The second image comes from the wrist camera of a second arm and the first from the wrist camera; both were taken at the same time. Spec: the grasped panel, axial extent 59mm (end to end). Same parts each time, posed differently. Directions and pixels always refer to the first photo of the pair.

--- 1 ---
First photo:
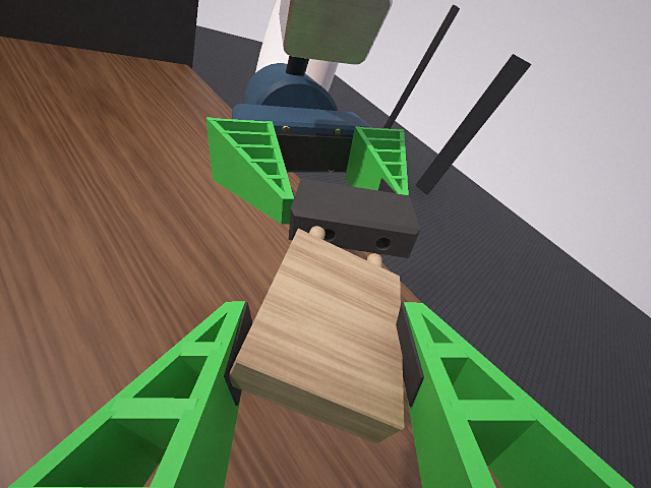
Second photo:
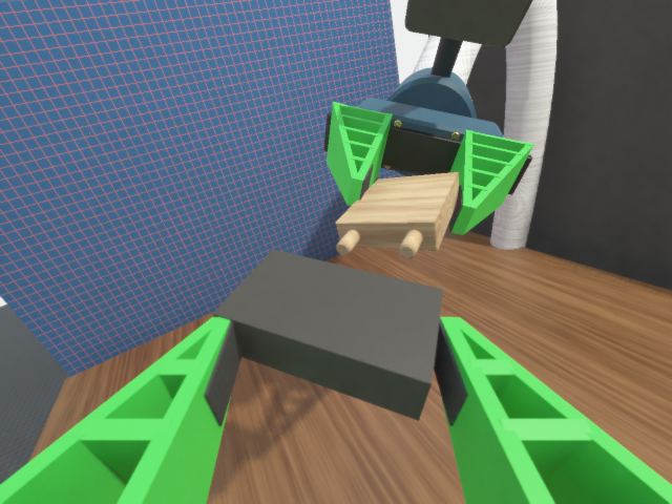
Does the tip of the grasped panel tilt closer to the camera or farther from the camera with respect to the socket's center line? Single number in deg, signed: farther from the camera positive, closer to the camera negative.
1.1
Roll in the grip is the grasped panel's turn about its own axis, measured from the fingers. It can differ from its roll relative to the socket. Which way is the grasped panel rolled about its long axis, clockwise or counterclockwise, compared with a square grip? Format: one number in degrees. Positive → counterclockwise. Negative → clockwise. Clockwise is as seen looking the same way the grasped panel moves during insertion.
-23.4
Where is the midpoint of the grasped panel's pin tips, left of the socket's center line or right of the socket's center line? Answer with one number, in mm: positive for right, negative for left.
-3.5
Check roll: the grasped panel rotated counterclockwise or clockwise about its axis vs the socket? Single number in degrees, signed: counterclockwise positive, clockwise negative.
-15.7
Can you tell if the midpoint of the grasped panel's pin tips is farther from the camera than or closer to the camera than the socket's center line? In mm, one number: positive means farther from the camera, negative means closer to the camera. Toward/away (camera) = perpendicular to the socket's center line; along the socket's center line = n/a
-6.7
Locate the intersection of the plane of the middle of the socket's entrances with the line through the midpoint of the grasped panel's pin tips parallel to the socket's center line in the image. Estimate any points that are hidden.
(347, 226)
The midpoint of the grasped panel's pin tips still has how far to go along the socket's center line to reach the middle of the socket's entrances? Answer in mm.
12.8 mm

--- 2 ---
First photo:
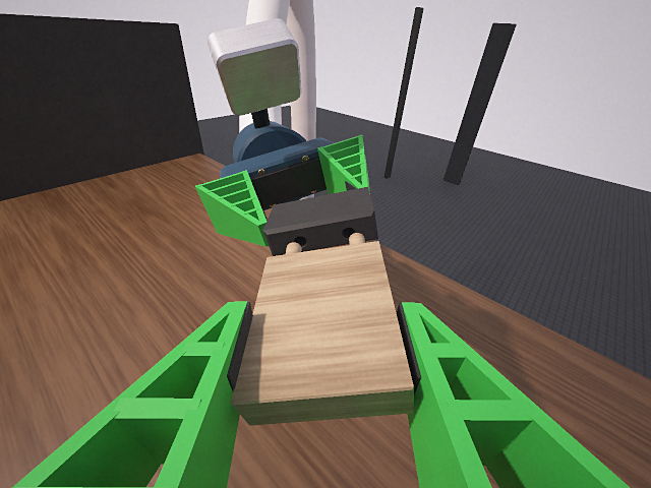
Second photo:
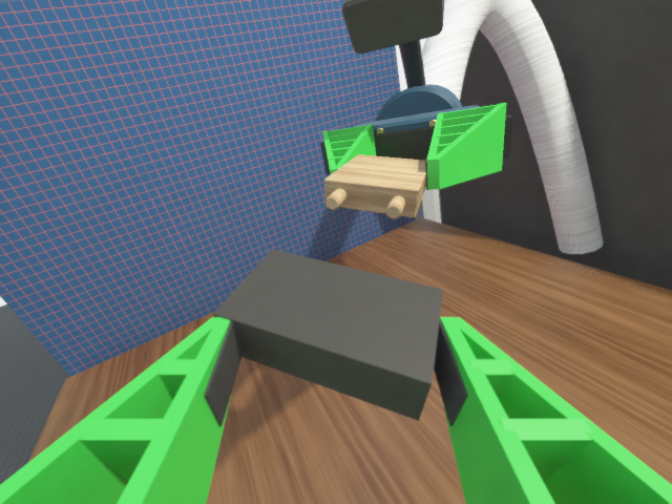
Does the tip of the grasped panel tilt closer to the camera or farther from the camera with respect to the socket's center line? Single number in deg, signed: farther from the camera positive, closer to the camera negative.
-5.6
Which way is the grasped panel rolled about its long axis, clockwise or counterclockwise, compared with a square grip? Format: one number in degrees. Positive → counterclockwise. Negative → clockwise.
11.0
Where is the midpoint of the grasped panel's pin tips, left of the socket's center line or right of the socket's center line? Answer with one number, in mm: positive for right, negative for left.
0.3
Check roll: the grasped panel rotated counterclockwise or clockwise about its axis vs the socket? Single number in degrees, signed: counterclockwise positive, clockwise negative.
-1.8
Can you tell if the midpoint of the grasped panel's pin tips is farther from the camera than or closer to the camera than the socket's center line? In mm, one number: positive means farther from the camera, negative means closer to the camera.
-14.1
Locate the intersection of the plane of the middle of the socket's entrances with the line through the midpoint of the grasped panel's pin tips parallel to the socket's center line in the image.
(326, 211)
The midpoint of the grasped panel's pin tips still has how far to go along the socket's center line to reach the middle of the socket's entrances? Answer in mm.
27.4 mm

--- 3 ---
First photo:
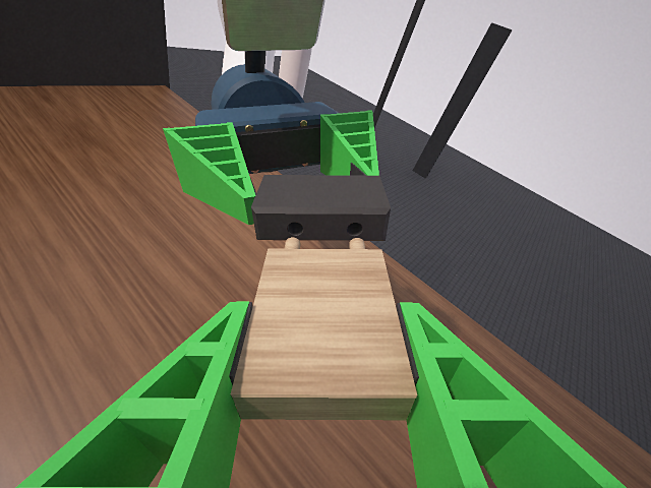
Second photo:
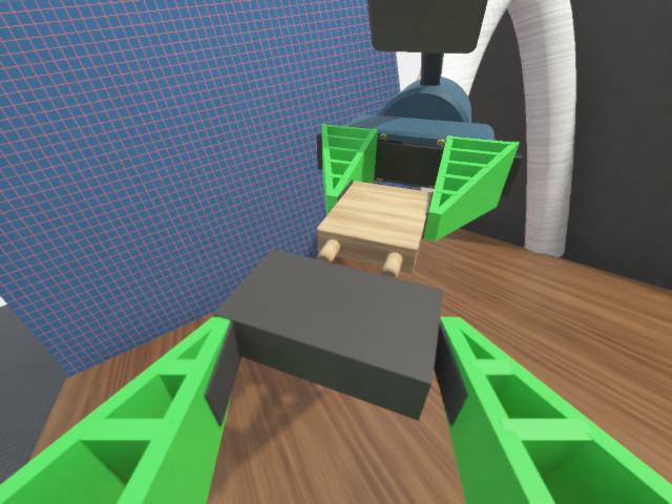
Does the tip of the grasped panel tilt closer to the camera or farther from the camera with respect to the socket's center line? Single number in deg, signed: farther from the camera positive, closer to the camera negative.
0.0
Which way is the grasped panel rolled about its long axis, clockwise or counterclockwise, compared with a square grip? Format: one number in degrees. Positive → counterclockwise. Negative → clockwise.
0.0
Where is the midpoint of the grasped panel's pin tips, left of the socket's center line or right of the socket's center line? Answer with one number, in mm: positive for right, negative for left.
0.0
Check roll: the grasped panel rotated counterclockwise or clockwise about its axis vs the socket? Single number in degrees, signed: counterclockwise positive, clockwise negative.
0.0
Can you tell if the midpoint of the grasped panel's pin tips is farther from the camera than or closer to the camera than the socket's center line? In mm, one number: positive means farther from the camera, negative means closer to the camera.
0.0
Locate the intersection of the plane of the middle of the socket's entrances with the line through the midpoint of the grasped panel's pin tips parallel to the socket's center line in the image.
(325, 229)
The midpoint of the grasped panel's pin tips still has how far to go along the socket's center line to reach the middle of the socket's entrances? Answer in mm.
9.0 mm

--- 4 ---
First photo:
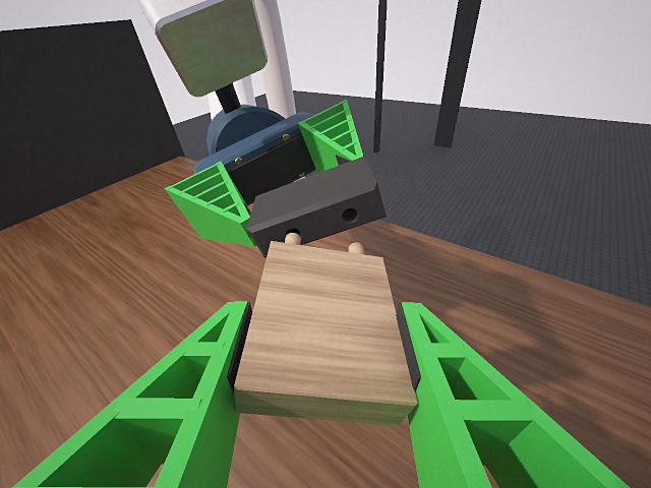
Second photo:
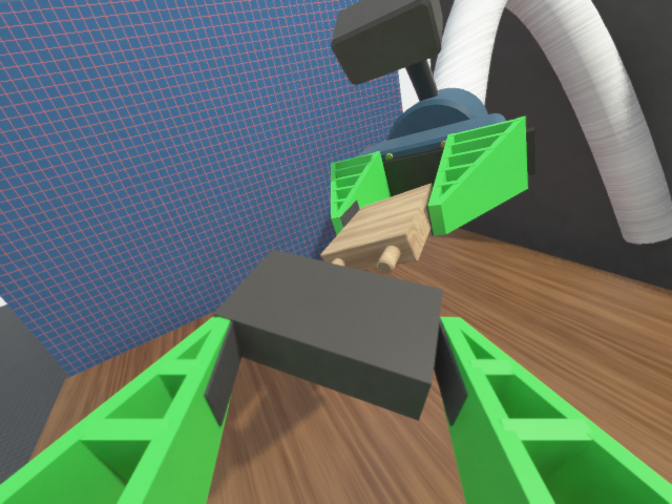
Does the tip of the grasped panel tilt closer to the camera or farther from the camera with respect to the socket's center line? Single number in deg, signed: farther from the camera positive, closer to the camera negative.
-2.5
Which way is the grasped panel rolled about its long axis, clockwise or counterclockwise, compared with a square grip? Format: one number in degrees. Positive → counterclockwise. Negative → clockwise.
-10.3
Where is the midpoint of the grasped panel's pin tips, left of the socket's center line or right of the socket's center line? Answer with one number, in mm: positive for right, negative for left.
0.7
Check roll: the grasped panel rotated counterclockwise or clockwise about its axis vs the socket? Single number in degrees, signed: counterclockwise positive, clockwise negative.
-30.5
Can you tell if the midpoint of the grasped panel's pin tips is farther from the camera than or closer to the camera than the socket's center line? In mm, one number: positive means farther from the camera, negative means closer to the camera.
2.4
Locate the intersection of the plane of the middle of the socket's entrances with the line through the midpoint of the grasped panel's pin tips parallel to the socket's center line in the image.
(323, 230)
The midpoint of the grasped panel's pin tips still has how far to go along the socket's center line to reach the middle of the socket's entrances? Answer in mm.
8.7 mm

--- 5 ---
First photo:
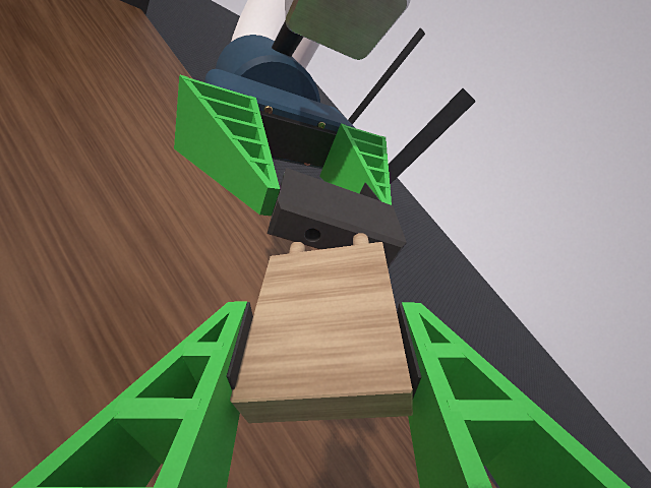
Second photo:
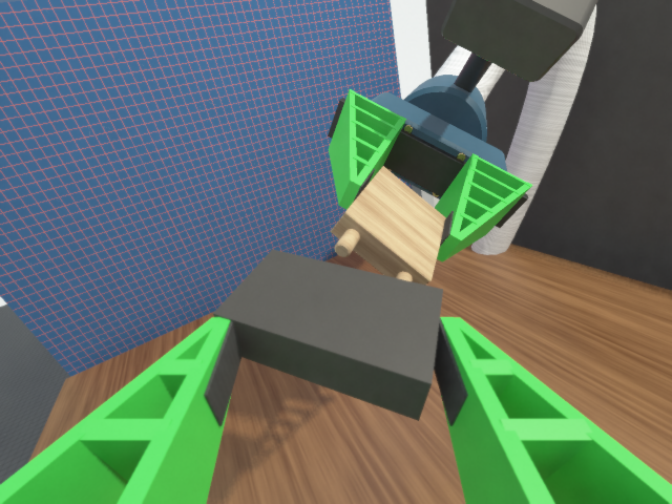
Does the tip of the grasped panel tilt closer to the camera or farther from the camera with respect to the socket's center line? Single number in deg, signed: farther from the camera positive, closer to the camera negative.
0.3
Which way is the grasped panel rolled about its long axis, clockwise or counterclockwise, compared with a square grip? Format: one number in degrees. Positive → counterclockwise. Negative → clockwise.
11.1
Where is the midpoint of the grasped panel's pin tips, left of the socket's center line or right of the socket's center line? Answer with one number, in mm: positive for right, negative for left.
-4.6
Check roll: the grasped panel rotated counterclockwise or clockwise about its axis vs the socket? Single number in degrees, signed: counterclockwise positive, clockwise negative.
32.1
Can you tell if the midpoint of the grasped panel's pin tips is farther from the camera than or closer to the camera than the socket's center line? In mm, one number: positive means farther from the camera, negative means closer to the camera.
-4.8
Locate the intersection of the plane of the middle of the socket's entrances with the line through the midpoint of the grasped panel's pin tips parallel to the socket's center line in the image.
(328, 234)
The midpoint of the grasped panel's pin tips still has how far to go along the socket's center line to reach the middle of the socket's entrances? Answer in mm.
4.9 mm

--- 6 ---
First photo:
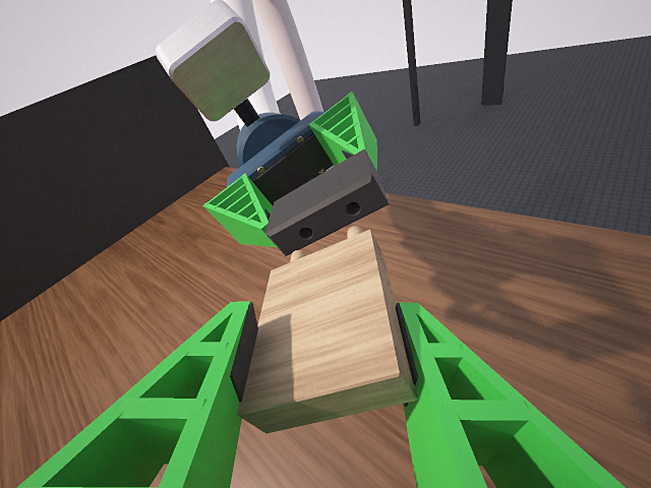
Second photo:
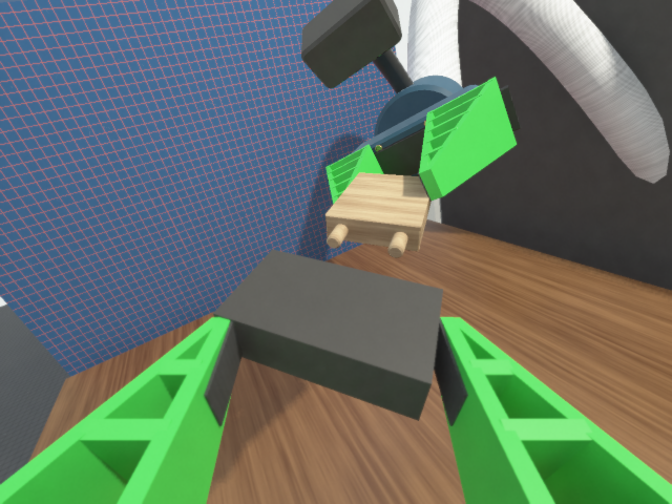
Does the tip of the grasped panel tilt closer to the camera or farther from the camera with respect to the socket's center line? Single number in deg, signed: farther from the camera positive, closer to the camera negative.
0.0
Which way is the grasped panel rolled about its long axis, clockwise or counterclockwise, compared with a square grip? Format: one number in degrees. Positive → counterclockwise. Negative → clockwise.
28.3
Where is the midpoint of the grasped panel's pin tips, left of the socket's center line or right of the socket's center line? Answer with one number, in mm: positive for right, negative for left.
-1.1
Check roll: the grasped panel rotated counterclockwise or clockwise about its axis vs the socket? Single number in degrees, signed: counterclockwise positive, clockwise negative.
-4.0
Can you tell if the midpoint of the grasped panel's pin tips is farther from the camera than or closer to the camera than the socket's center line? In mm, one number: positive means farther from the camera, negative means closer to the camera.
-1.9
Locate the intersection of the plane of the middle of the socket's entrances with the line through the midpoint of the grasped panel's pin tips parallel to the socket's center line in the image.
(326, 217)
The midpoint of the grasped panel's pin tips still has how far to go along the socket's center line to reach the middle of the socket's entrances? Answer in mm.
18.4 mm
